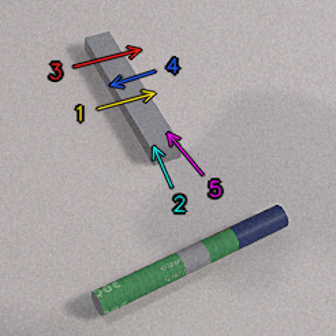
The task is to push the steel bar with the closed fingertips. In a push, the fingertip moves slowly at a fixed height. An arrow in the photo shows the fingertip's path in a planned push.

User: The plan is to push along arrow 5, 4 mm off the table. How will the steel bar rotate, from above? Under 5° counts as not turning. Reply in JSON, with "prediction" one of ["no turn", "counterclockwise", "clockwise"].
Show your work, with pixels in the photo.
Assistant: The push goes from (202, 174) to (168, 133).
In the photo, it goes mostly up.
The center of mass is at (129, 93).
The push's line passes through the center of mass.
Pushing up, through the center of mass, slides it with almost no turn.
Answer: {"prediction": "no turn"}
